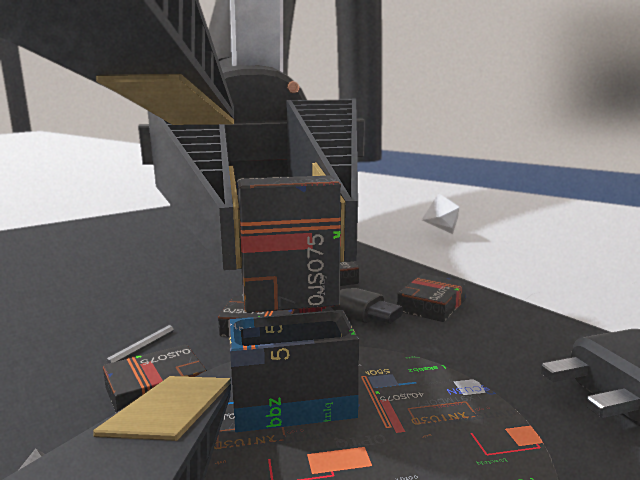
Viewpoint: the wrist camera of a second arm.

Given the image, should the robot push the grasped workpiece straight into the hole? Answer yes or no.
Yes. It's lined up and straight, so push it straight in.
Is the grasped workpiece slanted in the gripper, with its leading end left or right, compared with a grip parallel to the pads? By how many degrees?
0°
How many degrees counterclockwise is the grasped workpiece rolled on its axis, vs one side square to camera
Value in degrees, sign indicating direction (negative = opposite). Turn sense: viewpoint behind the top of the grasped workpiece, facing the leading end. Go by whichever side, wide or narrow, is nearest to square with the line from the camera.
+7
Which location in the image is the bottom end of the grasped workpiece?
(290, 302)
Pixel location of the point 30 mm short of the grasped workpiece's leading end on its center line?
(288, 187)
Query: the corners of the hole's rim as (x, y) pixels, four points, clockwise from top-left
(240, 322), (334, 314), (344, 333), (242, 342)
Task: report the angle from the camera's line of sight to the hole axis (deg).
64°
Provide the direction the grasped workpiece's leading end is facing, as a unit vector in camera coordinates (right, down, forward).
[0.00, 0.96, 0.29]
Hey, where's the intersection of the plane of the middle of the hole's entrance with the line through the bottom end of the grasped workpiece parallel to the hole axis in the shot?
(291, 328)
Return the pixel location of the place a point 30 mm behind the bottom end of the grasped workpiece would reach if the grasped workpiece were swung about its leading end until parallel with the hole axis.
(287, 187)
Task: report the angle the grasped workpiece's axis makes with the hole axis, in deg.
0°
